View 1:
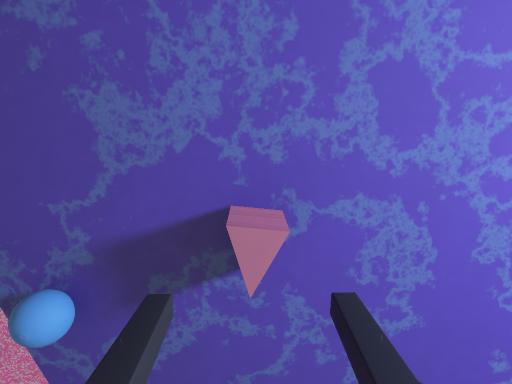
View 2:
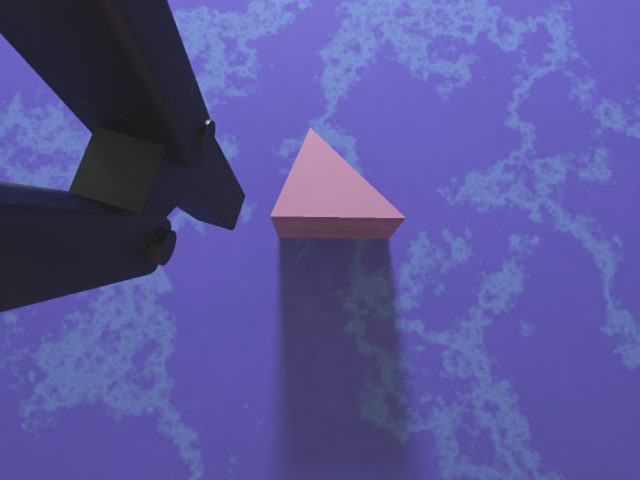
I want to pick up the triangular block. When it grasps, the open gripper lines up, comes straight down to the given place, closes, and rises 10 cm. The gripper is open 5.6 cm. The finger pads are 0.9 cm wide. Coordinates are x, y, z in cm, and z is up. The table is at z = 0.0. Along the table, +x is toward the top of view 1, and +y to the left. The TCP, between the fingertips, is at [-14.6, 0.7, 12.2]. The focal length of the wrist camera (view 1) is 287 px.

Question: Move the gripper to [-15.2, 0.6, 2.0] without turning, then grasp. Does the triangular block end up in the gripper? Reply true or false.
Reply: true

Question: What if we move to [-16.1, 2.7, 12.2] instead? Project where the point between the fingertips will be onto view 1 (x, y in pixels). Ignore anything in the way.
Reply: [197, 343]

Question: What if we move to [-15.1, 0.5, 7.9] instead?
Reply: [256, 261]
